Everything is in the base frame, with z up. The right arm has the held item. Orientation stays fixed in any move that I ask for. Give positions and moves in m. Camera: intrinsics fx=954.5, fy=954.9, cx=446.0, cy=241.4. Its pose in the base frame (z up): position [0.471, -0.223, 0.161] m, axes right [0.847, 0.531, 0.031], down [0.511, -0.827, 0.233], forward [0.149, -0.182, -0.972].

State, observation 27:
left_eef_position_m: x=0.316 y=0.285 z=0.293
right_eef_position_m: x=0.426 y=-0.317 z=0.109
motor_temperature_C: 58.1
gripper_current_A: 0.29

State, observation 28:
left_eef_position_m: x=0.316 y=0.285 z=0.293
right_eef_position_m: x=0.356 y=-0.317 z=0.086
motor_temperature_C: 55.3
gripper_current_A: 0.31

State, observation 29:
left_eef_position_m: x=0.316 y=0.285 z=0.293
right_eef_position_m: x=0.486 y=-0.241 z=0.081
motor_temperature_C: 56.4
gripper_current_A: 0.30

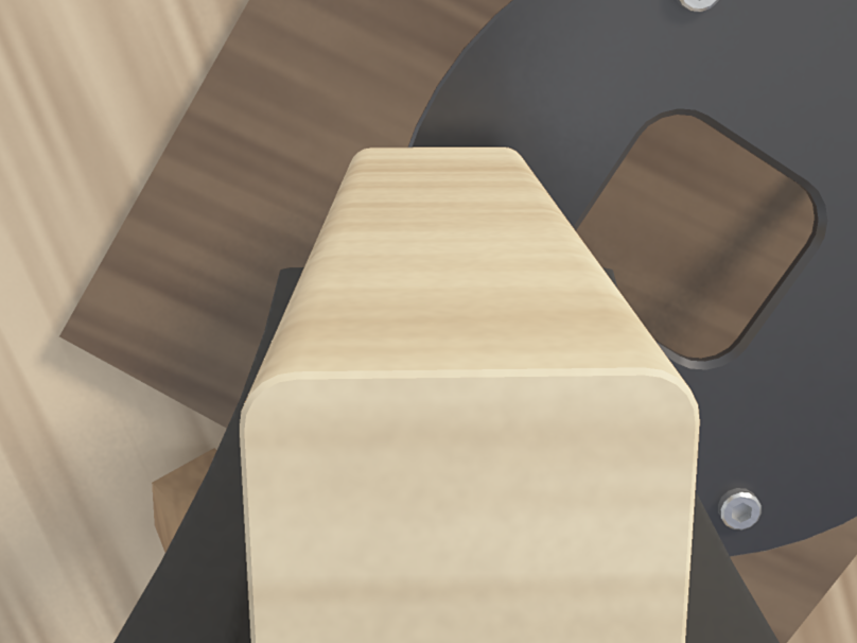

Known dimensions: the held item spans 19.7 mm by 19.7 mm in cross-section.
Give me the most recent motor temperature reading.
56.4 C

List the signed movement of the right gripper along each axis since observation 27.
x=0.060 y=0.076 z=-0.028

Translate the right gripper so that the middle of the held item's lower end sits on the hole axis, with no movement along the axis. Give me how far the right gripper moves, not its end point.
x=0.029 y=0.014 z=0.000

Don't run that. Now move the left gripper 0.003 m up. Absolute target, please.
x=0.316 y=0.285 z=0.296
